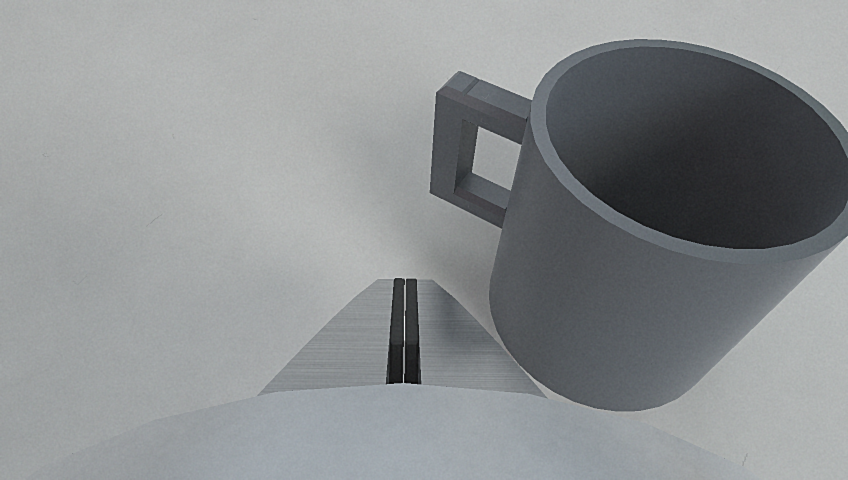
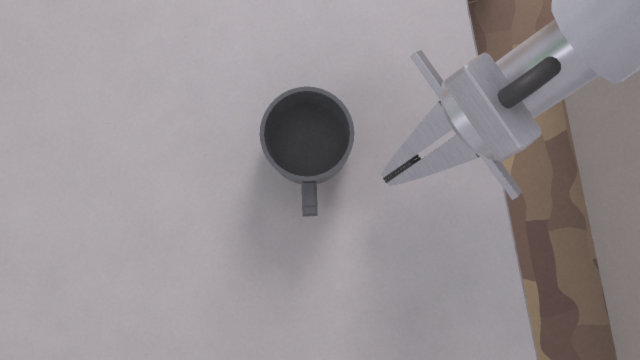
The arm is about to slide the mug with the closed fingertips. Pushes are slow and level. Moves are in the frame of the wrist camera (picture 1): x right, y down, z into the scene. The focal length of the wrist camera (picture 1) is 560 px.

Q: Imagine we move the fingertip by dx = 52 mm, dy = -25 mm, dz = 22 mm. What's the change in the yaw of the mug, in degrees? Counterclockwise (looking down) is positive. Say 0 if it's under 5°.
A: 0

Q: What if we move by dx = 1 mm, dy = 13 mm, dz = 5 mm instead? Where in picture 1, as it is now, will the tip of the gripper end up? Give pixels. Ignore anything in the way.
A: [409, 368]

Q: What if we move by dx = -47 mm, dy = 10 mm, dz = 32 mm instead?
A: [240, 333]

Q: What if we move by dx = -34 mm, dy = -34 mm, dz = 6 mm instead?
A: [259, 161]

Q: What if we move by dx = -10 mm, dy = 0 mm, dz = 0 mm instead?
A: [358, 313]

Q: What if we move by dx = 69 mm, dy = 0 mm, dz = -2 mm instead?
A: [721, 316]

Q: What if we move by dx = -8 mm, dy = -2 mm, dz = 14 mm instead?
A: [375, 295]

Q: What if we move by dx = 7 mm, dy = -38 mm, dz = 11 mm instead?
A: [433, 147]

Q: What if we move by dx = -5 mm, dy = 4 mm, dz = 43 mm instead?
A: [393, 308]
